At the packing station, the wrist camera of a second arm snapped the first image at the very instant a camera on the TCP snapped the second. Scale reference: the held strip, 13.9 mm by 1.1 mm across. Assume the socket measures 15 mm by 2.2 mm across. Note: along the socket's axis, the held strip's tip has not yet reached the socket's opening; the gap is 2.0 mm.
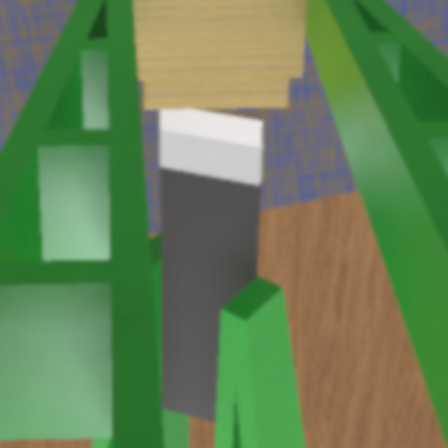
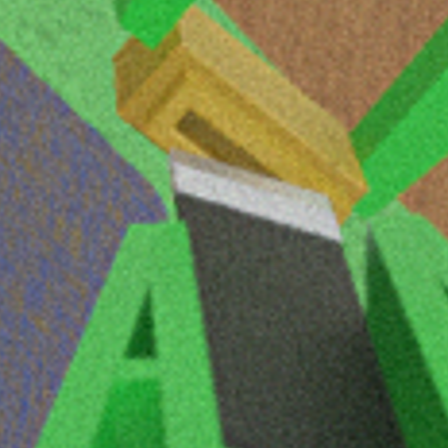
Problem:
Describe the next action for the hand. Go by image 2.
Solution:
Turn the held strip 21° clockwise, as seen from its back end. Then guide it straight in.

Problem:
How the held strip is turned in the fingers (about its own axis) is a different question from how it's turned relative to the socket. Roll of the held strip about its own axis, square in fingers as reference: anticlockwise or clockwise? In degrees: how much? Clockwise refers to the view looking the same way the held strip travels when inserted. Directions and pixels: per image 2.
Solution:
Clockwise, 20°
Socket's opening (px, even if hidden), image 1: (213, 97)
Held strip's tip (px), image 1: (211, 110)
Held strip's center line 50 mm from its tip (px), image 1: (206, 397)
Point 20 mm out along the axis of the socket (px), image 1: (211, 222)
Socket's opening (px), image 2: (248, 172)
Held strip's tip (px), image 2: (247, 177)
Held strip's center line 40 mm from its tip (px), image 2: (294, 375)
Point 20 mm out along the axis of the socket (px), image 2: (269, 258)
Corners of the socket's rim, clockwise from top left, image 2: (189, 109), (323, 215), (306, 234), (172, 129)
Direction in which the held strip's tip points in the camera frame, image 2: [0.01, -0.35, 0.94]
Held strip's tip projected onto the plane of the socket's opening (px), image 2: (245, 170)
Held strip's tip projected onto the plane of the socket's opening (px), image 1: (211, 97)

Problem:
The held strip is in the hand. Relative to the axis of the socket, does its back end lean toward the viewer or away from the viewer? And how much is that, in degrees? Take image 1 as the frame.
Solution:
0°
